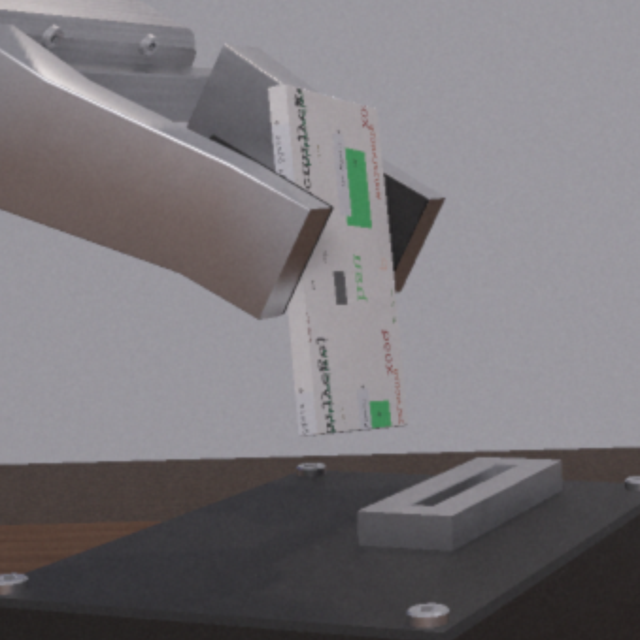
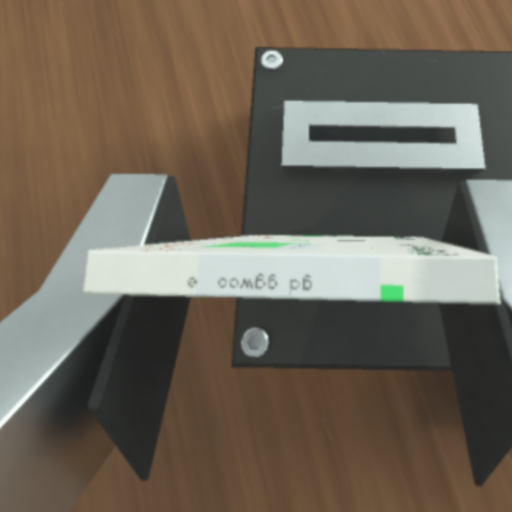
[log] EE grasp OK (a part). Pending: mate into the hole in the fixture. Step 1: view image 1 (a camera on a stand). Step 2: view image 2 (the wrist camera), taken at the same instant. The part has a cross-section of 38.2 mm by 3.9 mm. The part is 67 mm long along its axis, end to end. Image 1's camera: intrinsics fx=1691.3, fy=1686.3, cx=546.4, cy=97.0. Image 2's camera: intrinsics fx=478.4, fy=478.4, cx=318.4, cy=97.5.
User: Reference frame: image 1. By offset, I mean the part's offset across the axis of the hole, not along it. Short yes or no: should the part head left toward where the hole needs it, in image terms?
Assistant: No
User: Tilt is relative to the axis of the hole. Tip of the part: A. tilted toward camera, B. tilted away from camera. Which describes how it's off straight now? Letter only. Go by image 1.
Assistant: A
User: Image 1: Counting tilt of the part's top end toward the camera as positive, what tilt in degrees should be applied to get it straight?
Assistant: 9°
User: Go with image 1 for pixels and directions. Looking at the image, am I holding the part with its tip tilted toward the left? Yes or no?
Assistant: No
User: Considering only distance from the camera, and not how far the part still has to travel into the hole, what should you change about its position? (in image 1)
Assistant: Move it closer to the camera
